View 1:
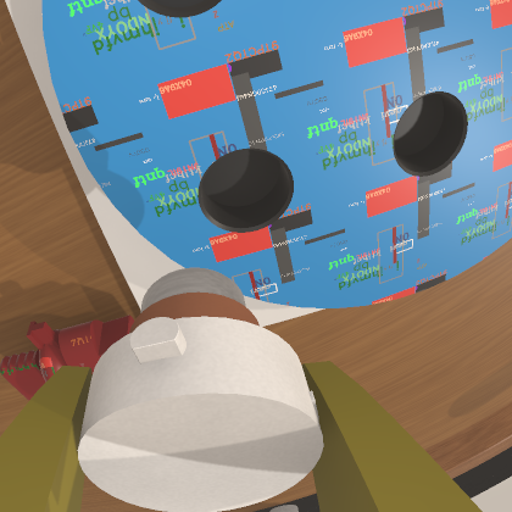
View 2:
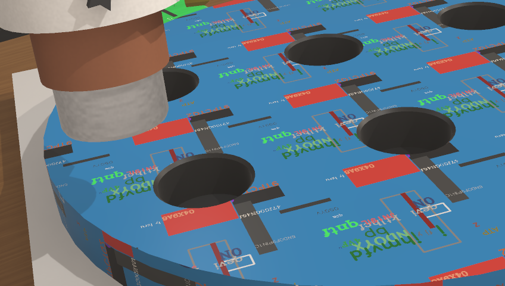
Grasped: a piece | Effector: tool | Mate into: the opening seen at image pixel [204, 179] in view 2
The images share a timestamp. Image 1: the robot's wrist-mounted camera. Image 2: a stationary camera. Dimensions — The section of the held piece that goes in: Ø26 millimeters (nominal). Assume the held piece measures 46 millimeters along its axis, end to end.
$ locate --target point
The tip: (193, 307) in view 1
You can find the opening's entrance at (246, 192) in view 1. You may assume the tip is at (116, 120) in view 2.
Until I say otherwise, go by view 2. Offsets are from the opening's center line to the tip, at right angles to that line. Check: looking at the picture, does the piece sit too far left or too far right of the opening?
Too far left

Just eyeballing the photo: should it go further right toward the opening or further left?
It should go further right.
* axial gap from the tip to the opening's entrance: 28.8 mm
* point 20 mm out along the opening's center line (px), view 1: (259, 232)
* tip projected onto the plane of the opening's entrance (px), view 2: (136, 218)

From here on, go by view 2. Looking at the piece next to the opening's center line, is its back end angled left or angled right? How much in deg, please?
0 degrees

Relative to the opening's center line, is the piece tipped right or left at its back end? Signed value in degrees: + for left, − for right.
0

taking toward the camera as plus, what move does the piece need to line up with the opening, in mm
-13.2 mm
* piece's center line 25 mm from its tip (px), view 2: (95, 20)
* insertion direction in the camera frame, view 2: [0.11, 0.87, 0.49]
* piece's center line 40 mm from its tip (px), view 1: (200, 438)
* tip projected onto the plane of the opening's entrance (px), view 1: (188, 240)

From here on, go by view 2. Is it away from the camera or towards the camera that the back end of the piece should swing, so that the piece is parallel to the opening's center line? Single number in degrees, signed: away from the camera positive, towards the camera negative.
-6
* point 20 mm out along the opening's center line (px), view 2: (193, 114)
